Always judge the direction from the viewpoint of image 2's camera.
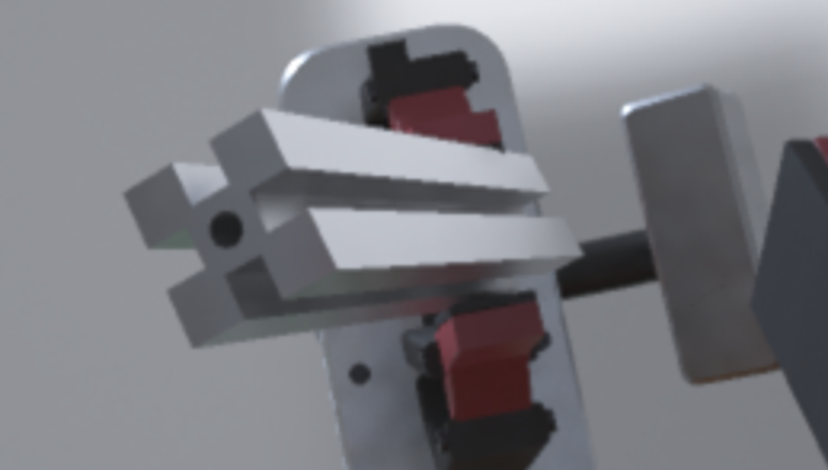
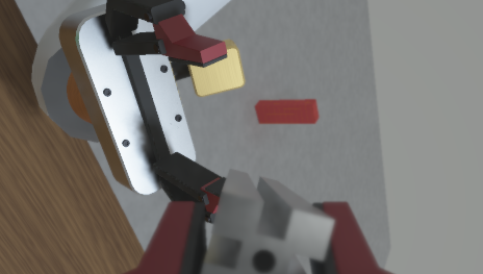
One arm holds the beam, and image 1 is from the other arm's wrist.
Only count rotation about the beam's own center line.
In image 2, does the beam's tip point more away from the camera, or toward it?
Away
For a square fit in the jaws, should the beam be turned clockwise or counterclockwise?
Counterclockwise
